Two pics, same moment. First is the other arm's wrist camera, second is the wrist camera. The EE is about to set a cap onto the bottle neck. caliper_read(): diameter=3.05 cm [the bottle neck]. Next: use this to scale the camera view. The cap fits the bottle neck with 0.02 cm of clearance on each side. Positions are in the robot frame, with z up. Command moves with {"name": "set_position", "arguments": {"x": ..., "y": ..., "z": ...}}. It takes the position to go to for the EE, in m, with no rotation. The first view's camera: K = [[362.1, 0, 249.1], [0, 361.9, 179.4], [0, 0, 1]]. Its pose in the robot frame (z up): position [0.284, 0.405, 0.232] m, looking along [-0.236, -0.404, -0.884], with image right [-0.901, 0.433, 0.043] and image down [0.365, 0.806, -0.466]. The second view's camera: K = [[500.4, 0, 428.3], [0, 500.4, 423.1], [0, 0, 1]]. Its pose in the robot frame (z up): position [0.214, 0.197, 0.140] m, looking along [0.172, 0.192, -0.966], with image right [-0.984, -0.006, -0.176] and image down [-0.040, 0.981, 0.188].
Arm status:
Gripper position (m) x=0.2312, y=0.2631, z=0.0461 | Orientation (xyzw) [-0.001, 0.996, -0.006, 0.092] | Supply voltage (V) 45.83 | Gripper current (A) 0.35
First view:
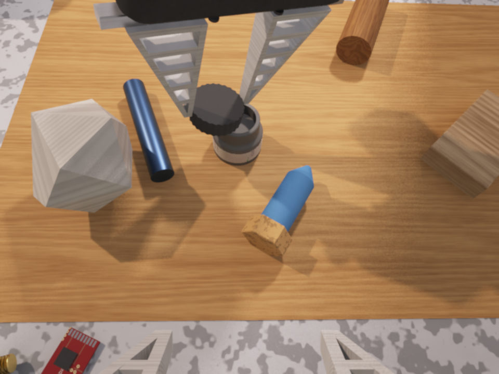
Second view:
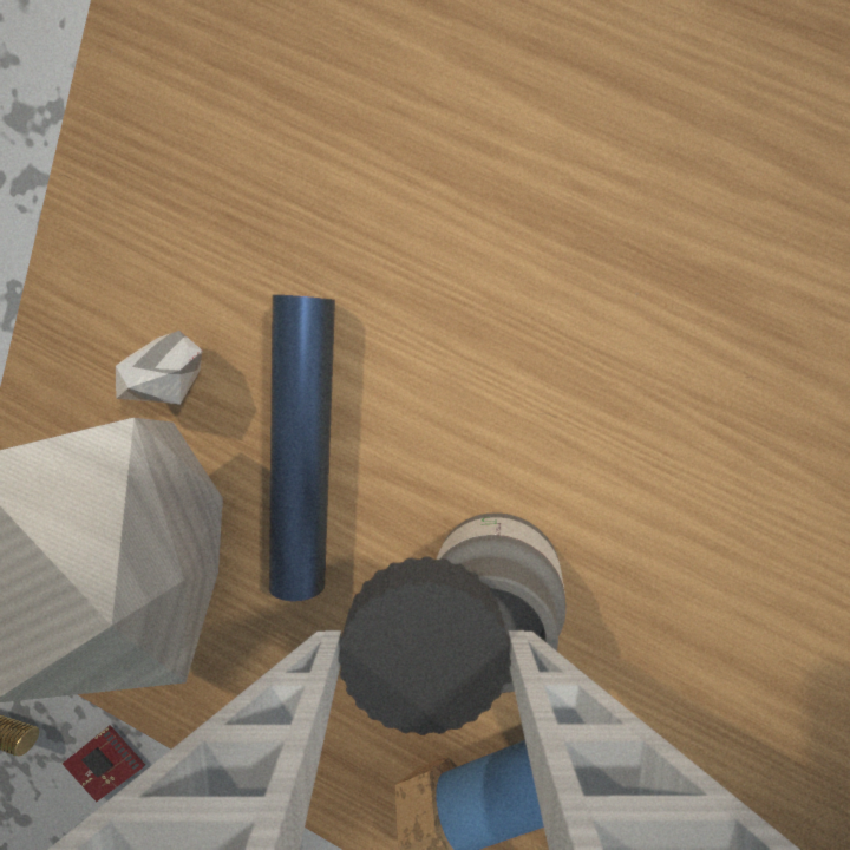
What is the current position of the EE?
x=0.2312, y=0.2631, z=0.0461
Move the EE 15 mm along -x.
{"name": "set_position", "arguments": {"x": 0.2162, "y": 0.2631, "z": 0.0461}}
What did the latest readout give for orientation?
[-0.001, 0.996, -0.006, 0.092]
